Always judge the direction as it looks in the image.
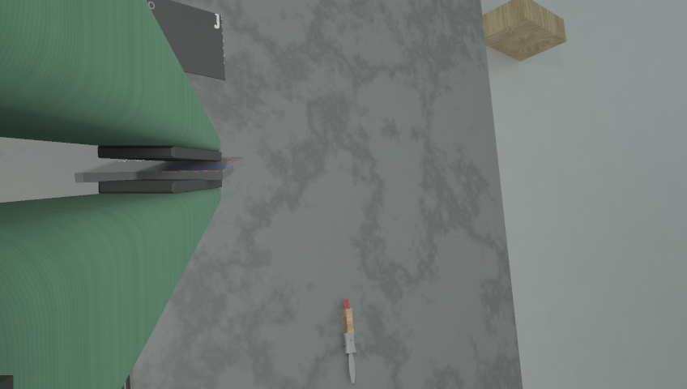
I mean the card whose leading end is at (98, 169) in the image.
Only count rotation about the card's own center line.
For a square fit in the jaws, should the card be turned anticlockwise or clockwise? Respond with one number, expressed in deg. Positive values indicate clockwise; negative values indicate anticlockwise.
8
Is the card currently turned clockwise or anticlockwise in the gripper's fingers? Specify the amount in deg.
8° anticlockwise
